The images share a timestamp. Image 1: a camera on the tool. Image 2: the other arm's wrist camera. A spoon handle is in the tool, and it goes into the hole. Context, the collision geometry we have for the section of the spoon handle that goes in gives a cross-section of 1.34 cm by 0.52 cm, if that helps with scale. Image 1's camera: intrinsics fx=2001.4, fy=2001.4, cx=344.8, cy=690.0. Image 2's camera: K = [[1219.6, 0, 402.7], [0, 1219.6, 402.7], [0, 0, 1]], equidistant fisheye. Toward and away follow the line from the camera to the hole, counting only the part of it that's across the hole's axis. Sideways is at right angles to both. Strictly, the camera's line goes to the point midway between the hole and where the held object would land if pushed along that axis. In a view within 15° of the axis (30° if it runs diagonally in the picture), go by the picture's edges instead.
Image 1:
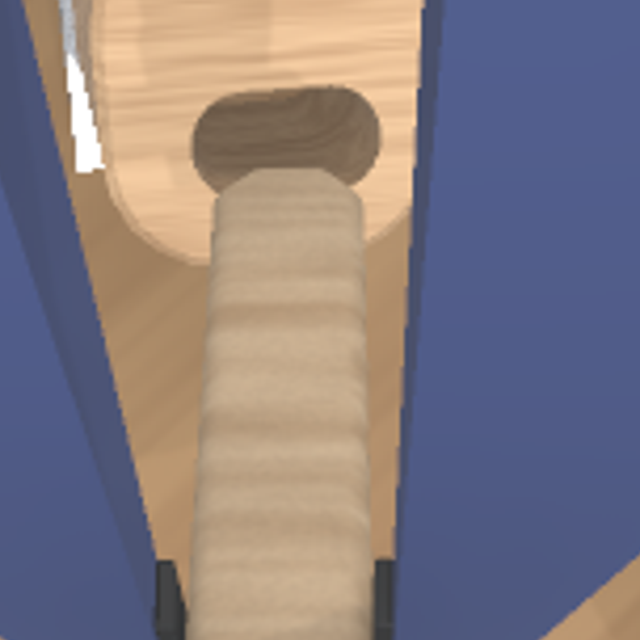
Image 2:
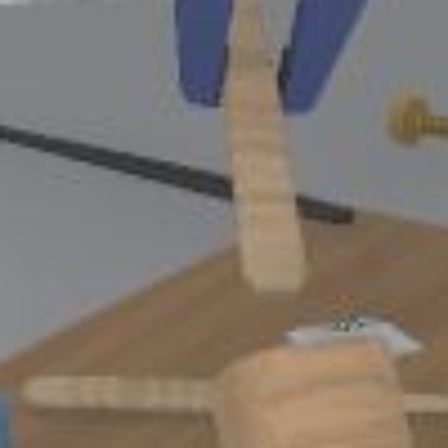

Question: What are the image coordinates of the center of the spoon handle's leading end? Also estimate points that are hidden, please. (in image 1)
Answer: [289, 184]

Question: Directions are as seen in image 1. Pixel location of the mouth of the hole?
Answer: [286, 143]

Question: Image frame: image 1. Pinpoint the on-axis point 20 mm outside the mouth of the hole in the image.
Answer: [319, 206]

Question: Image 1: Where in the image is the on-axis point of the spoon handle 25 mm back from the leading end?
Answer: [285, 358]

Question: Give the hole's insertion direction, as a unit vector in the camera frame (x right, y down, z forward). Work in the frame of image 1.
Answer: [-0.17, -0.51, 0.84]

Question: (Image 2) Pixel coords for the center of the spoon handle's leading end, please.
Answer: [278, 293]

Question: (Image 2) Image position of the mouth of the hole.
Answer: [283, 367]

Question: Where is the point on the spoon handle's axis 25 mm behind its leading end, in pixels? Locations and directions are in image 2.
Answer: [264, 195]

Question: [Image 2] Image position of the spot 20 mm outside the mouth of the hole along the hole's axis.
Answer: [263, 272]

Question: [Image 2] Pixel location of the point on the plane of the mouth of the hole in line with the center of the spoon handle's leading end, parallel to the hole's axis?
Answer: [293, 365]

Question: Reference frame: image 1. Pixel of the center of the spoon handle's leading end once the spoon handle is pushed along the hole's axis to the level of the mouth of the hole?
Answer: [266, 137]

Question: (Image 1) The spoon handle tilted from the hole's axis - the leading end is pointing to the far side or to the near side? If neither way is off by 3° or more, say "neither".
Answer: Near side

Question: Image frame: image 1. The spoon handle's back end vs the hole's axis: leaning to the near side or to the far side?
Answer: Far side

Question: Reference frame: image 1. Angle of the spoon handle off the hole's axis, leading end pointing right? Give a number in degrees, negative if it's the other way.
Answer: 15

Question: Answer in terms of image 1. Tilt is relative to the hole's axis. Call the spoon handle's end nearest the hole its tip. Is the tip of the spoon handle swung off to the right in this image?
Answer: Yes.

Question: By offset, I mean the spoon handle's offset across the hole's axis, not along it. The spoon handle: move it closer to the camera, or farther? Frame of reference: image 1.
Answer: Farther

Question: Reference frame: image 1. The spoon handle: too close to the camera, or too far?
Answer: Too close

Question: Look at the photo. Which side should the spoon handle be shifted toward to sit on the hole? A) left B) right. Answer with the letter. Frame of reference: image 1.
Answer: B

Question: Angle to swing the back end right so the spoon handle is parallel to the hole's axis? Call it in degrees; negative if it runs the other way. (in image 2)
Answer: -3

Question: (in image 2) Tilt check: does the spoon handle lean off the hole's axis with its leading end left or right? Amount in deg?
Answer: 3° left
